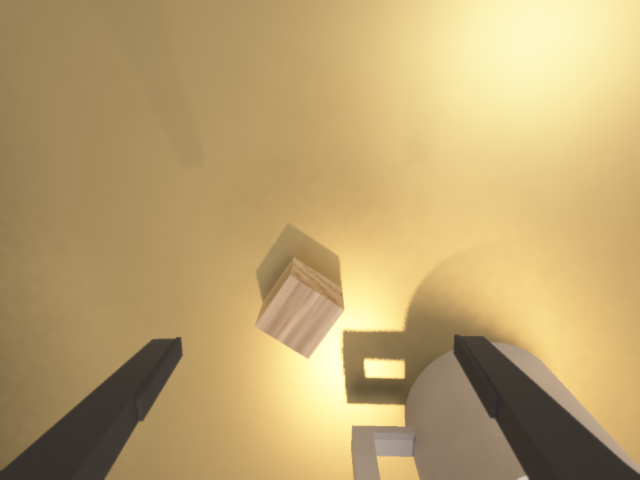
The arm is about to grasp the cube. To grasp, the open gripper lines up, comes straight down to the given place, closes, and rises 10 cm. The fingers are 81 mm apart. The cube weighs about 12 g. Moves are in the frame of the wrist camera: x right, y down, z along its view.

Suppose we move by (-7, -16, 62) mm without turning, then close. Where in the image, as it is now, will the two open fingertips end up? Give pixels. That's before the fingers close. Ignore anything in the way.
(208, 275) and (397, 273)

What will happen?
It slips out as the fingers close.

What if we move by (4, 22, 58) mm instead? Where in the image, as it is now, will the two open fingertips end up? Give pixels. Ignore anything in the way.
(230, 367) and (423, 365)

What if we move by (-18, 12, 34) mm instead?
(160, 357) and (378, 355)
